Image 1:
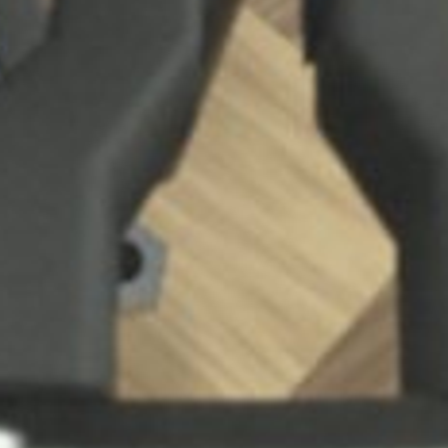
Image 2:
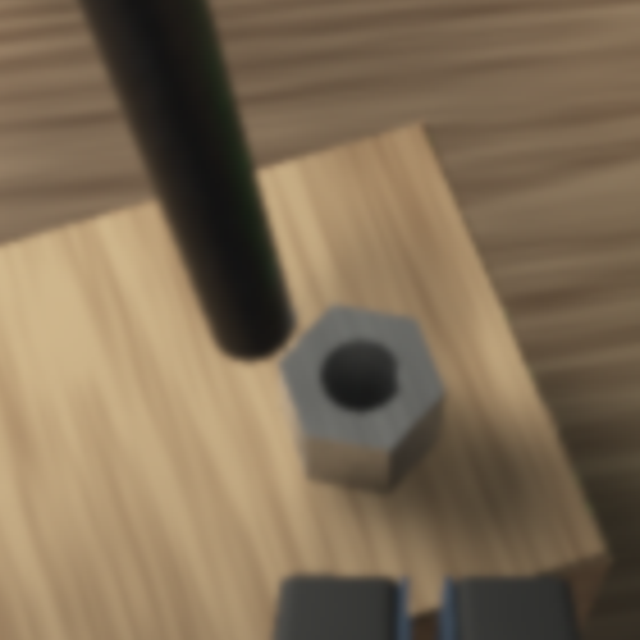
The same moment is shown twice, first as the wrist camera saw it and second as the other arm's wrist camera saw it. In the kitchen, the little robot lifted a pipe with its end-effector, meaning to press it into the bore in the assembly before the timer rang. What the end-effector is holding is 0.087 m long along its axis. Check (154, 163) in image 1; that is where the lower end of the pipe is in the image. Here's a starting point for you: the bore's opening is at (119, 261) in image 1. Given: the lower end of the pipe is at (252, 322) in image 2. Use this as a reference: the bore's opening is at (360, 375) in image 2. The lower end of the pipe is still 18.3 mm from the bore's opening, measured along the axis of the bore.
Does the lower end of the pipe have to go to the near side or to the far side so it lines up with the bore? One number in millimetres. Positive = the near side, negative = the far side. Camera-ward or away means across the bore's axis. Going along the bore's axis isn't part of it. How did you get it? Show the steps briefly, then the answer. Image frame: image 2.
Image 2: tip at (252, 322), bore at (360, 375)
Image 1: tip at (154, 163), bore at (119, 261)
Let g be the gap along the axis, d the offset away from image 2's camera, and s the offset to the right in image 2
s ≈ -7.7 mm
In image 2 it looks 3.7 mm out along the axis: 0.45 g + 0.89 d + 0.06 s = 3.7
In image 1 it looks 12.4 mm out along the axis: 0.23 g - 0.78 d - 0.59 s = 12.4
Solving: g = 18.4 mm, d = -4.6 mm
=> -4.6
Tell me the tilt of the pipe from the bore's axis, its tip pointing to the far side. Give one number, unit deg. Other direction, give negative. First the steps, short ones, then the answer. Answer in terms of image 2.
Tip at (252, 322)
30 mm back along its center line: (157, 40)
If it were straight, that would be at (211, 34)
The difference has a component of 0.5 px to the near side
At about 16.16 px/mm, that's 0.5 / 16.16 = 0.0 mm
Its upper end leans asin(0.0 / 30) = 0° that way
=> 0
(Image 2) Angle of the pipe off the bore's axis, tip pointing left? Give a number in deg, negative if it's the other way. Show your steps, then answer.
Tip at (252, 322)
30 mm back along its center line: (157, 40)
If it were straight, that would be at (211, 34)
The difference has a component of 54.4 px left
At about 19.76 px/mm, that's 54.4 / 19.76 = 2.8 mm
Its upper end leans asin(2.8 / 30) = 5° that way, so its tip points right
=> -5
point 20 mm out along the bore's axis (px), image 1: (122, 222)
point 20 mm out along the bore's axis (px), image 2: (359, 244)
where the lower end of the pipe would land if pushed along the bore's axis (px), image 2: (268, 434)
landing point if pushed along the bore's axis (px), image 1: (149, 203)
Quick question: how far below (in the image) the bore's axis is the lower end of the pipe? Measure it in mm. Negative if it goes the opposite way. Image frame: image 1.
-8.2
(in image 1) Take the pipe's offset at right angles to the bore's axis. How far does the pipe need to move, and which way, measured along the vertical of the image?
8.2 mm toward the bottom
